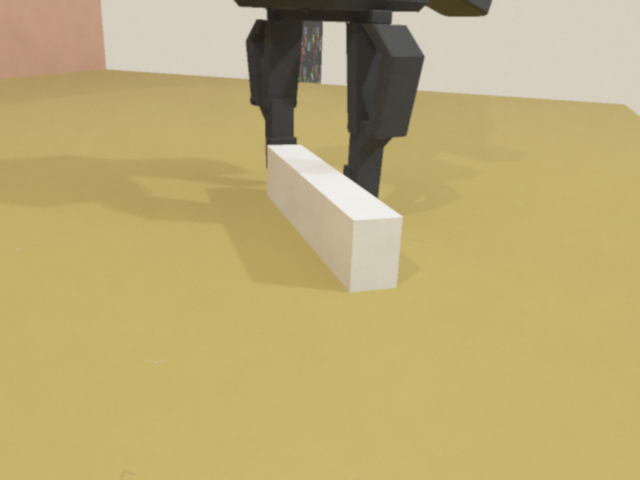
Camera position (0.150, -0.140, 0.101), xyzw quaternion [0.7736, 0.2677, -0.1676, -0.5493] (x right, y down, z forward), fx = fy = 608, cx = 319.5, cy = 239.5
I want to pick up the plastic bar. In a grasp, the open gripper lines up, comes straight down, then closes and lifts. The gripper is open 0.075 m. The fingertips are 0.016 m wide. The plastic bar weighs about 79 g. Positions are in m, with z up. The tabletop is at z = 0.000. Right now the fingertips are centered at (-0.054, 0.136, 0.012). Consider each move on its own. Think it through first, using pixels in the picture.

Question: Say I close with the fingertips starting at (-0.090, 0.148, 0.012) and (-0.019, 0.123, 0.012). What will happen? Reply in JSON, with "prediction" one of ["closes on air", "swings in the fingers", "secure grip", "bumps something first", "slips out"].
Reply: Open fingertips: (284, 169) and (355, 199)
Their height above the table: 0.012 m
Way in: clear.
The fingers overlap it by 0.018 m from their tips.
They meet a corner or a slope.
That's too steep for friction to hold.
Answer: {"prediction": "slips out"}

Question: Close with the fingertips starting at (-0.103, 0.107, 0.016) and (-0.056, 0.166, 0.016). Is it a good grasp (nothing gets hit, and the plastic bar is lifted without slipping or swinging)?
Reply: Open fingertips: (222, 170) and (344, 167)
Their height above the table: 0.016 m
Way in: clear.
The fingers overlap it by 0.014 m from their tips.
Width at the pads: 0.020 m
Once gripped, the pads press on it head-on.
Weight: about 79 g
Center of mass: (319, 203), 0.069 m horizontally from the middle of where it's gripped
The pads can hold that.
Answer: Yes

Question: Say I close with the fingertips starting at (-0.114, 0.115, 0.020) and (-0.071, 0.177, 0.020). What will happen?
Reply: Open fingertips: (218, 159) and (335, 155)
Their height above the table: 0.020 m
Way in: clear.
Between the pads: nothing. They close 0.006 m to the side of it.
Answer: The fingers miss it, and close on air.

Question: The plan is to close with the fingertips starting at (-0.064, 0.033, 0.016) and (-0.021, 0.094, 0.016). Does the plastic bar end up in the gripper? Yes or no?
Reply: Open fingertips: (165, 212) and (320, 202)
Their height above the table: 0.016 m
Way in: a finger hits the plastic bar at (325, 170).
Answer: No

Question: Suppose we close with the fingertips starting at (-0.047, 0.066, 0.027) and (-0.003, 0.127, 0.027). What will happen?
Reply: Open fingertips: (243, 181) and (387, 175)
Their height above the table: 0.027 m
Way in: clear.
The fingers overlap it by 0.003 m from their tips.
Width at the pads: 0.019 m
Once gripped, the pads press on it head-on.
Weight: about 79 g
Center of mass: (319, 203), 0.003 m horizontally from the middle of where it's gripped
The pads can hold that.
Answer: It's held firmly, and lifts cleanly.

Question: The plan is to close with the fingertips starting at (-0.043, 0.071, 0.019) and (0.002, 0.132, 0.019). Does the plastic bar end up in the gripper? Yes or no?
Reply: Open fingertips: (257, 197) and (398, 190)
Their height above the table: 0.019 m
Way in: clear.
The fingers overlap it by 0.011 m from their tips.
Width at the pads: 0.020 m
Once gripped, the pads press on it head-on.
Weight: about 79 g
Center of mass: (319, 203), 0.002 m horizontally from the middle of where it's gripped
The pads can hold that.
Answer: Yes
